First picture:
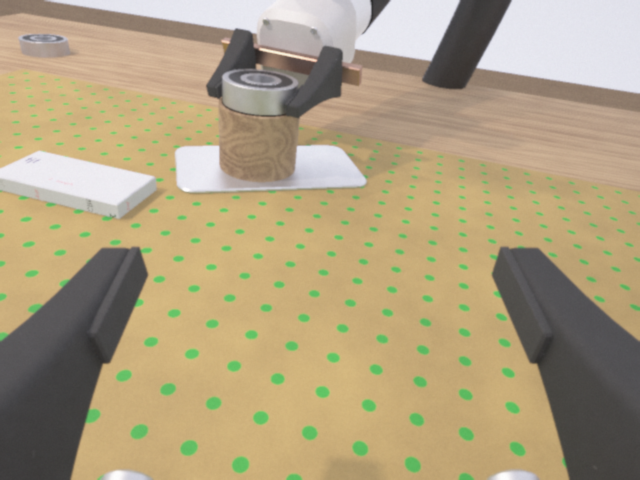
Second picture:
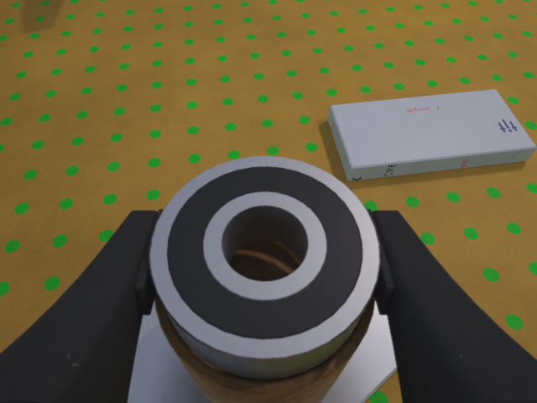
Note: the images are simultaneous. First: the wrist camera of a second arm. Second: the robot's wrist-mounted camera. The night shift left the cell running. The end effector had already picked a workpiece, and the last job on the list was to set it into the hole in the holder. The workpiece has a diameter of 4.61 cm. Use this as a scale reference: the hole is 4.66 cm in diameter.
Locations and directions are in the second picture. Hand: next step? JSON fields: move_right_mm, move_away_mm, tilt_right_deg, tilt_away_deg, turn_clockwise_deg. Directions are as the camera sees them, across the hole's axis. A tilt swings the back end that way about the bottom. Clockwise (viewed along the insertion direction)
{"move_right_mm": 0.0, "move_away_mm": 0.0, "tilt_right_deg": 0, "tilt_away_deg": 0, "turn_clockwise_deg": 0}
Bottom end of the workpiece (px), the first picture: [260, 102]
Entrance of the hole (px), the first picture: [260, 104]
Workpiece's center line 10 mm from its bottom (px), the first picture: [260, 86]
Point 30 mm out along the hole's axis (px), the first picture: [262, 53]
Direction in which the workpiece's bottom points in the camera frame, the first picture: [-0.11, 0.83, 0.55]
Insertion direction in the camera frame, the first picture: [-0.11, 0.83, 0.55]
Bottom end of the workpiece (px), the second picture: [264, 272]
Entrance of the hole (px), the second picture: [264, 274]
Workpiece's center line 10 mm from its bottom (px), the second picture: [264, 251]
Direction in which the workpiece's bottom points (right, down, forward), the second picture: [0.00, 0.57, 0.82]
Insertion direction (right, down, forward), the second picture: [0.00, 0.57, 0.82]
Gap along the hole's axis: 0.8 mm
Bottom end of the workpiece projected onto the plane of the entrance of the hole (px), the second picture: [264, 274]
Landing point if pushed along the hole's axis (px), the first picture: [260, 104]
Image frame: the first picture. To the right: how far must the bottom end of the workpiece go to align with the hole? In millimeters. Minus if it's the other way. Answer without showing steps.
0.0
